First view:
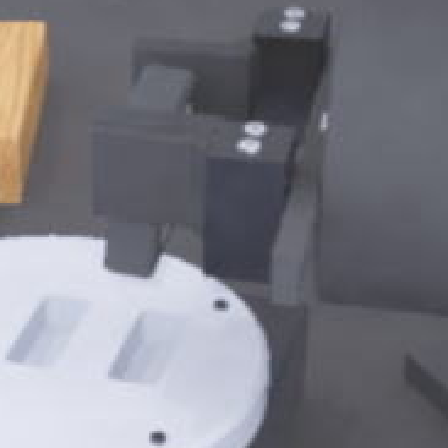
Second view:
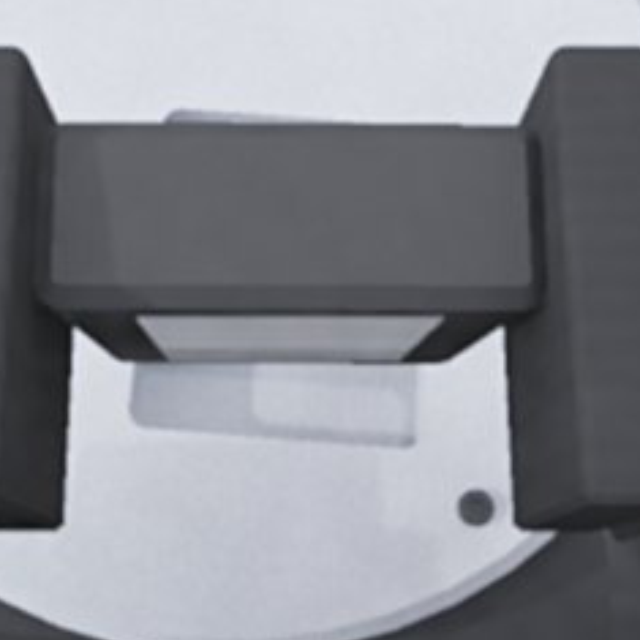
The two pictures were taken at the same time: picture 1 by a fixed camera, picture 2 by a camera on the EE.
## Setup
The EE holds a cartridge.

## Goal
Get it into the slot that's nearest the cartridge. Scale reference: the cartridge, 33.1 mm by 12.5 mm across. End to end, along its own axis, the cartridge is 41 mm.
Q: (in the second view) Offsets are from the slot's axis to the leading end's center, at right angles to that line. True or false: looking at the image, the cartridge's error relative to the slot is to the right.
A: True

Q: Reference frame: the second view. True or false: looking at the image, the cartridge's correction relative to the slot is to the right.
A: False

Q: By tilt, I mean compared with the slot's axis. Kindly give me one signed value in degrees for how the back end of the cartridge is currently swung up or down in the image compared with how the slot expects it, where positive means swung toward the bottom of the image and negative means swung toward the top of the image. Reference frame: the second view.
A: +6°

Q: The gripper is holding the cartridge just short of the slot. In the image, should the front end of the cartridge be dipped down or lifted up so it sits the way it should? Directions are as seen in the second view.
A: down

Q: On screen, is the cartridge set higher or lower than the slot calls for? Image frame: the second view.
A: higher

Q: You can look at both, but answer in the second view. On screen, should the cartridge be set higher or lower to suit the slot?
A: lower

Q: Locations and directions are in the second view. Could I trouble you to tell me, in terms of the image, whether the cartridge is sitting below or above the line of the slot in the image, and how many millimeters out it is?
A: Above, 3 mm

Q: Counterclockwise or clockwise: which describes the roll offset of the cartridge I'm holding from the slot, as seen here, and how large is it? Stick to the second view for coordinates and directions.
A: Counterclockwise, 5°.
